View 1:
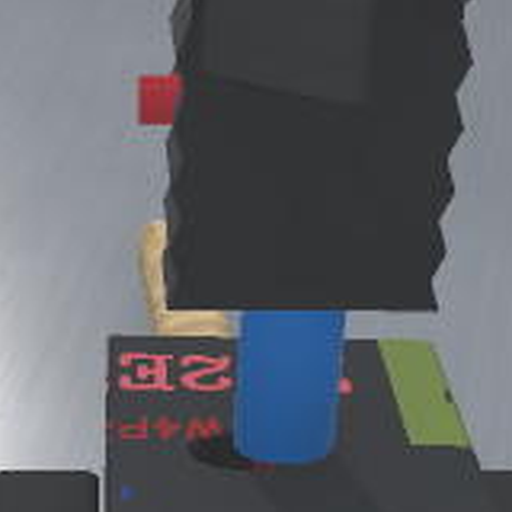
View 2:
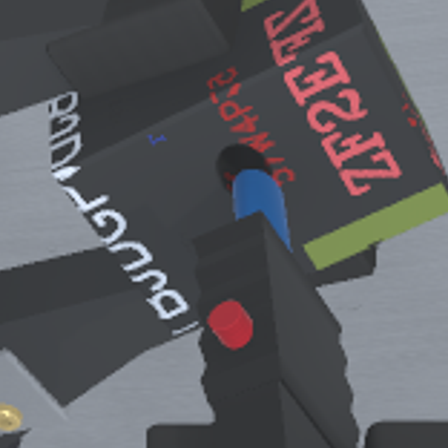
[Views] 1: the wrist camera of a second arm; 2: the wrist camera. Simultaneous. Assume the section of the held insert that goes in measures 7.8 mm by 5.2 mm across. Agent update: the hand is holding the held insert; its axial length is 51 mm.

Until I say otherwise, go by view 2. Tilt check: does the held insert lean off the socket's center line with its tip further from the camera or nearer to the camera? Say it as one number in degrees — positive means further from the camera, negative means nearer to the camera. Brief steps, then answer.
If it were straight, the held insert would be seen about 39° from end-on
It's seen about 41° from end-on
Its back end leans 41 - 39 = 2° further from the camera, so its tip points nearer to the camera
Answer: -2
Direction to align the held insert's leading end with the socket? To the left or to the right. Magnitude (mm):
left, 0.9 mm
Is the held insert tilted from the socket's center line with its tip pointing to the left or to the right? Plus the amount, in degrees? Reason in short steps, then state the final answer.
Tip at x=258, y=192
30 mm back along its center line: x=282, y=394
If it were straight, that would be at x=304, y=385
The difference has a component of 23.4 px to the left
At about 10.44 px/mm, that's 23.4 / 10.44 = 2.2 mm
Its back end leans asin(2.2 / 30) = 4° that way, so its tip points to the right
Answer: right, 4°
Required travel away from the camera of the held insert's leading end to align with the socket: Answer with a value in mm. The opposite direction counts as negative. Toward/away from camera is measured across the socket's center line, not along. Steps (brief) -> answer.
View 2: tip at x=258, y=192, socket at x=244, y=172
View 1: tip at x=282, y=445, socket at x=242, y=449
Let g be the gap along the axis, d the offset away from view 2's camera, and s the offset to the right in view 2
s ≈ 0.9 mm
In view 2 it looks 2.5 mm out along the axis: 0.62 g + 0.78 d = 2.5
In view 1 it looks 0.5 mm out along the axis: 0.85 g - 0.09 d + 0.52 s = 0.5
Solving: g = 0.3 mm, d = 2.9 mm
Answer: -2.9
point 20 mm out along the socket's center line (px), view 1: x=256, y=215
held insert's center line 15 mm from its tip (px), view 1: x=296, y=280
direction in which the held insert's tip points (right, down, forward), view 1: [-0.01, 0.88, 0.47]
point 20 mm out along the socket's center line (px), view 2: x=272, y=293
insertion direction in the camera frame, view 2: [-0.07, -0.61, 0.79]
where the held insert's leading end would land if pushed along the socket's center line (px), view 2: x=257, y=190
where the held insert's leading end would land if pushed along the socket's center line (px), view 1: x=282, y=449
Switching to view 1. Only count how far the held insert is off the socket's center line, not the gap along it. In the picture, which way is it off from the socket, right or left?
right
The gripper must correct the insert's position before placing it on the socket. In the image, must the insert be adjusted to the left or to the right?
To the left
